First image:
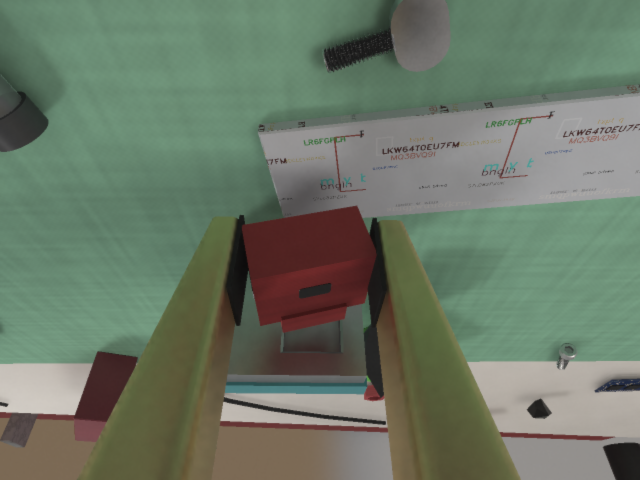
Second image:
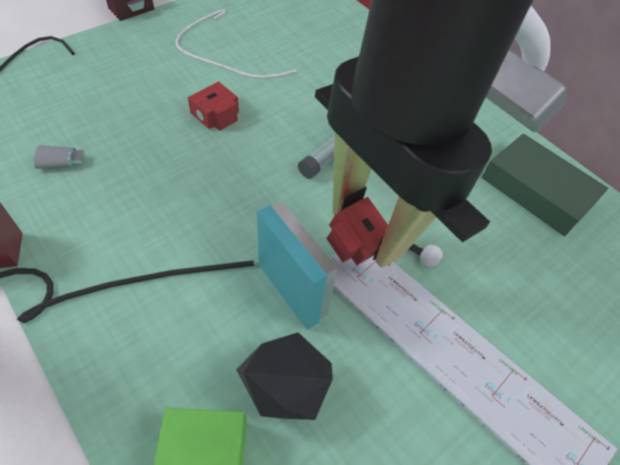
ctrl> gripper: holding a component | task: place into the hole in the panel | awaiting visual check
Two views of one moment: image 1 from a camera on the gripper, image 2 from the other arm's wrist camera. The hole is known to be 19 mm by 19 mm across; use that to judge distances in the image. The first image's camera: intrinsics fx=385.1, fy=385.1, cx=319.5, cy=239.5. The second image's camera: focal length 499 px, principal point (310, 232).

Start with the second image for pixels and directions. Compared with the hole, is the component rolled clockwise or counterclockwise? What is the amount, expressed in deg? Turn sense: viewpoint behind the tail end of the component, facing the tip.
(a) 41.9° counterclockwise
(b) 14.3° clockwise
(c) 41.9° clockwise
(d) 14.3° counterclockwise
d

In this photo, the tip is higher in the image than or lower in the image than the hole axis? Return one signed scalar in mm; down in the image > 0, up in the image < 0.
-2

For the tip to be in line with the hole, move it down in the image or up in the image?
Down

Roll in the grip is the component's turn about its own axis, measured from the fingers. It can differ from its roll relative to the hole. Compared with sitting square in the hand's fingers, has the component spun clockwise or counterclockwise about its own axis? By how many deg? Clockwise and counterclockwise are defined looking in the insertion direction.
Counterclockwise, 14.3°

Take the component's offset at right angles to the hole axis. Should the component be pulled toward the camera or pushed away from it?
pulled

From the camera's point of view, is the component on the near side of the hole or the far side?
The far side.
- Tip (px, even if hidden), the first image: (306, 299)
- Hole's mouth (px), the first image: (312, 323)
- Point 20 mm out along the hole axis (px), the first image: (313, 295)
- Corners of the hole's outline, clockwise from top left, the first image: (285, 298), (339, 299), (341, 351), (282, 350)
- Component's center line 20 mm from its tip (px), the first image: (307, 263)
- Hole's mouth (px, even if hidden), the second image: (316, 261)
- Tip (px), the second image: (337, 245)
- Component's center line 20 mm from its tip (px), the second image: (364, 229)
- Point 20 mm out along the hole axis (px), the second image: (343, 245)
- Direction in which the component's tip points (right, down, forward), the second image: [-0.81, 0.45, -0.37]
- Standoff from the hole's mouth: 17 mm
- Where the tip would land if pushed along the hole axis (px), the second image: (313, 258)
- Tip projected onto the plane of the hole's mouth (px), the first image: (306, 323)

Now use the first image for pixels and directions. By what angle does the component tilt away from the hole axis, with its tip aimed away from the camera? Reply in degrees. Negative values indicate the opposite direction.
0.0
